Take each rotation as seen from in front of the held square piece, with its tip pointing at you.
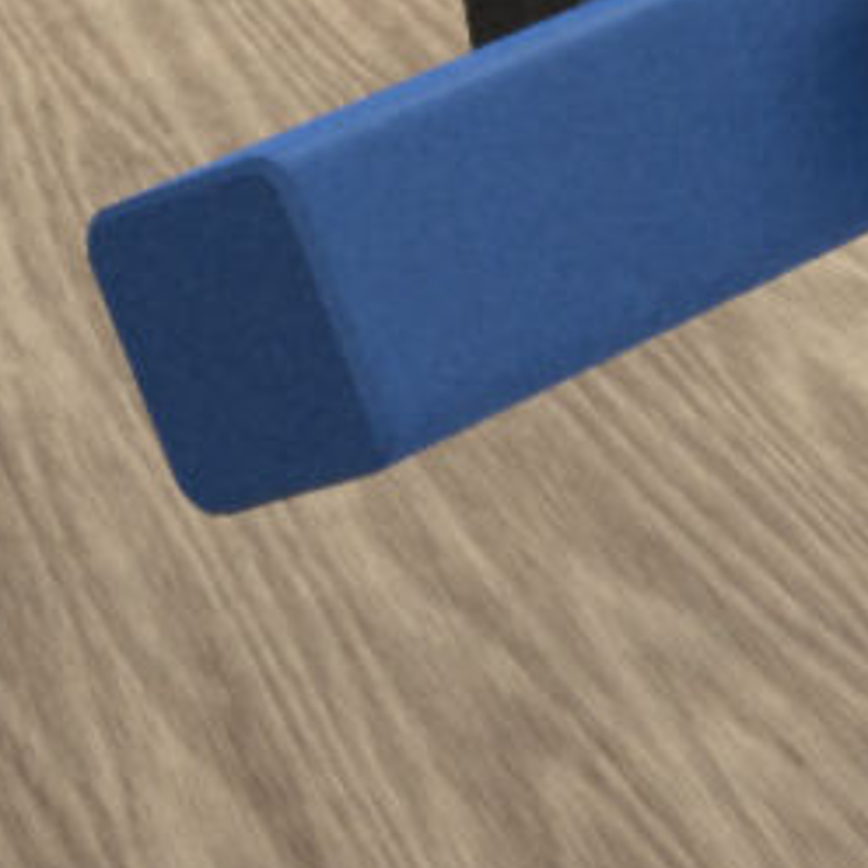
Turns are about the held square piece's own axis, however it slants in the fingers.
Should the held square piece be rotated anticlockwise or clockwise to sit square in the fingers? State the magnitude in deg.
clockwise, 20 degrees
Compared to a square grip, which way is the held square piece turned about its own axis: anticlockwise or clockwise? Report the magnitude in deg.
anticlockwise, 20 degrees
